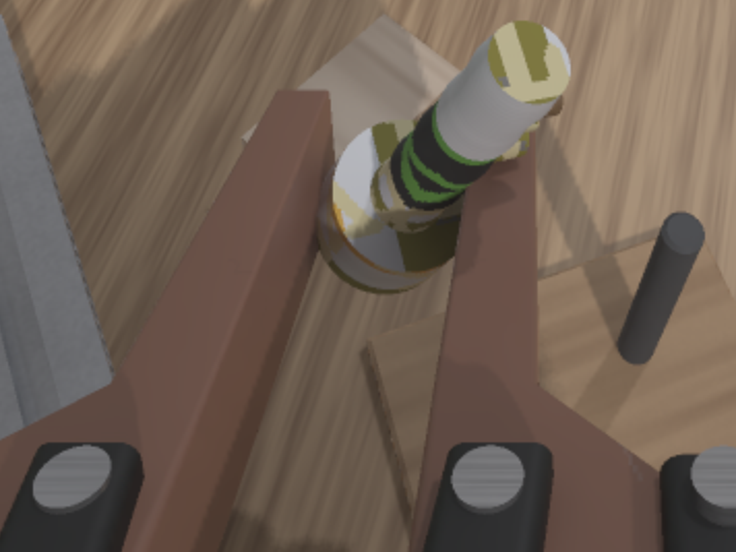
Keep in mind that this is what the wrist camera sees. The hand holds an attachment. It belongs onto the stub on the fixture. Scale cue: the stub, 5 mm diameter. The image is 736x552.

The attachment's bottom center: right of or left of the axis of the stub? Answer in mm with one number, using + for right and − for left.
-32.3

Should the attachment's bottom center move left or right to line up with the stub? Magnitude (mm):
right, 32.3 mm

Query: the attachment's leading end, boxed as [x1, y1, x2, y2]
[311, 148, 452, 294]

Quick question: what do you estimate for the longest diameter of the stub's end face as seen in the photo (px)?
36 px

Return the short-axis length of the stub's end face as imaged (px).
31 px

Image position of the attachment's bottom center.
(383, 219)

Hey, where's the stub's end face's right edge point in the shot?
(701, 234)

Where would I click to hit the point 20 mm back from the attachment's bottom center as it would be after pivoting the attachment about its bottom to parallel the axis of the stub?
(386, 118)

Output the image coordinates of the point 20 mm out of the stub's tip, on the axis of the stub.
(722, 138)

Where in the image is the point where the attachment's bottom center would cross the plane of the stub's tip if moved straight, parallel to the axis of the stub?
(383, 238)

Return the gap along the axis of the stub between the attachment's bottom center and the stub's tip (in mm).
4.5 mm

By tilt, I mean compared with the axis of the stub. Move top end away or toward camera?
away

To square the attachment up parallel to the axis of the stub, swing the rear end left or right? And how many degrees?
left, 18.2 degrees

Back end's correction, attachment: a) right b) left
b

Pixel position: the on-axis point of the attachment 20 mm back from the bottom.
(447, 150)

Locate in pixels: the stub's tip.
(684, 230)

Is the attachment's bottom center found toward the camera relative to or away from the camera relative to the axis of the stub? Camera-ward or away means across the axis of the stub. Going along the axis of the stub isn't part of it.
toward

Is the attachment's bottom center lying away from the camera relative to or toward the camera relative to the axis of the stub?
toward
